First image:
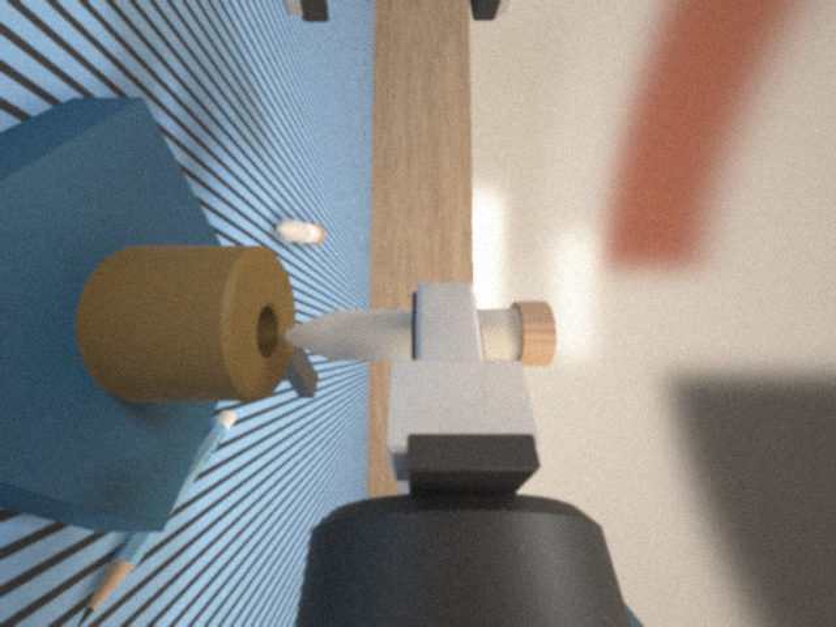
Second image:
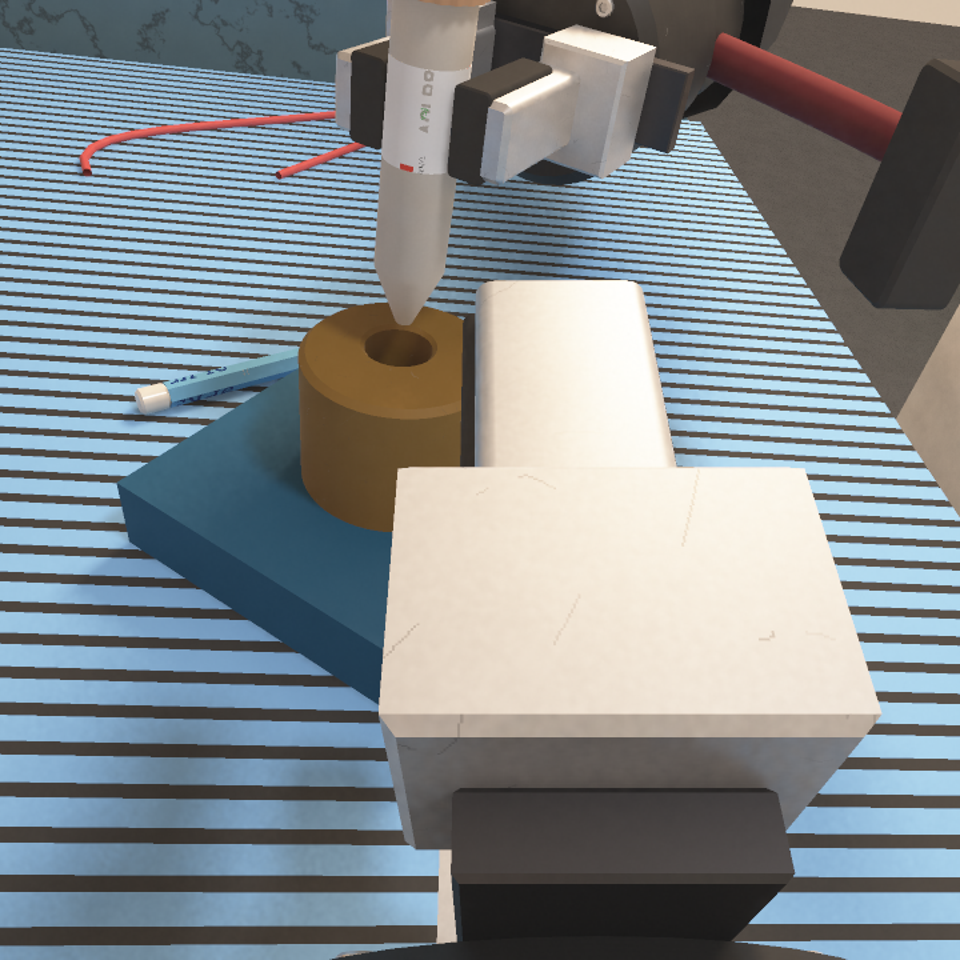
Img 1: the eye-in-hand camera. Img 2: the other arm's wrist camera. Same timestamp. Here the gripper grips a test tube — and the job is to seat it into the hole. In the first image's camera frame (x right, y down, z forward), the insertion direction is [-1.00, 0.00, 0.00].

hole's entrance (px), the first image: [270, 332]
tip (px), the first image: [288, 335]
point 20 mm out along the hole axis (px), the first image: [322, 332]
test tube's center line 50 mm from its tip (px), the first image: [418, 334]
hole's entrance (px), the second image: [399, 344]
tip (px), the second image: [403, 320]
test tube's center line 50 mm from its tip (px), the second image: [421, 149]
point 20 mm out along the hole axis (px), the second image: [403, 283]
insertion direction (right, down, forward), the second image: [-0.12, 0.74, 0.66]
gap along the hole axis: 7 mm
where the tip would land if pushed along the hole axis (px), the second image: [402, 342]
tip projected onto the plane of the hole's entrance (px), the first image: [269, 335]
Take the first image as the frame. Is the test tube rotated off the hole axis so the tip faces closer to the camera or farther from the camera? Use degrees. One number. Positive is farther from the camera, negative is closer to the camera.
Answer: 2
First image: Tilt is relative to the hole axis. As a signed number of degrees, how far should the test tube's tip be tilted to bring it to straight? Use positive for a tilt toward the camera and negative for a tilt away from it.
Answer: +2°
